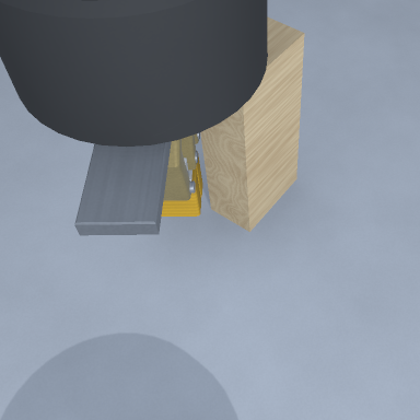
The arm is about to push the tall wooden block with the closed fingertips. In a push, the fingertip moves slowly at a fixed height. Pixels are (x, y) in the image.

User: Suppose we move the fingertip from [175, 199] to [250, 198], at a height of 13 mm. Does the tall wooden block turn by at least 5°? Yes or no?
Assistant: Yes
